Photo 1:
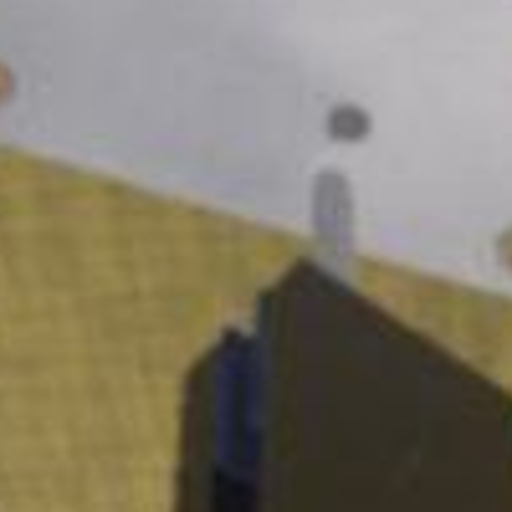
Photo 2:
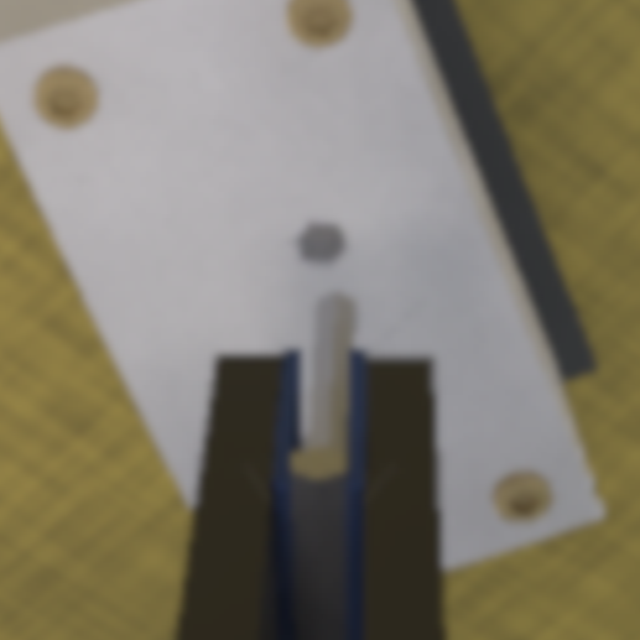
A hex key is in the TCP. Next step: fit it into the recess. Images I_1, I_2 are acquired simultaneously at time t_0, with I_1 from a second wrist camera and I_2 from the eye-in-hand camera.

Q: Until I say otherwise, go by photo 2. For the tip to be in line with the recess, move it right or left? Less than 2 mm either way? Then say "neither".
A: neither
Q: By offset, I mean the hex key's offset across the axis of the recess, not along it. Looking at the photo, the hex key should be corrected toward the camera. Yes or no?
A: Yes
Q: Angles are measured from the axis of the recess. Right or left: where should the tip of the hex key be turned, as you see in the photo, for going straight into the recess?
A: left
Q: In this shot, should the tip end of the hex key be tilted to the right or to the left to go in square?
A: It should be tilted to the left.
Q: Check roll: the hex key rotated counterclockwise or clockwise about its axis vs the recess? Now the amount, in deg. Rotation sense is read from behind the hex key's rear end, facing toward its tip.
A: Unclear from this view: somewhere between 23° clockwise and 9° counterclockwise. A closer look or another angle would help.
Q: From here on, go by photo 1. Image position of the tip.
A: (331, 183)
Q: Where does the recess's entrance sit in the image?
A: (346, 126)
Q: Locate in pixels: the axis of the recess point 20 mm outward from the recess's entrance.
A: (343, 276)
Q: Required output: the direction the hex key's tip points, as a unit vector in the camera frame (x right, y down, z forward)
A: [0.02, -0.38, 0.93]
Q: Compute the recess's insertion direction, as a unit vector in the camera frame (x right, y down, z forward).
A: [0.05, -0.45, 0.89]
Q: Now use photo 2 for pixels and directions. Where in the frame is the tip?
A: (335, 307)
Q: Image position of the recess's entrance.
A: (320, 245)
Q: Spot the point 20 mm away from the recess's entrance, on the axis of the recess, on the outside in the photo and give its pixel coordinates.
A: (337, 380)
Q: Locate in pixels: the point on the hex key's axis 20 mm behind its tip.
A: (329, 462)
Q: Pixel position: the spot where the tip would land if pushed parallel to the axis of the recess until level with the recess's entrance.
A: (329, 254)
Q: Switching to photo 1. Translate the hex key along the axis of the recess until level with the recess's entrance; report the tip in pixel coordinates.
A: (333, 125)
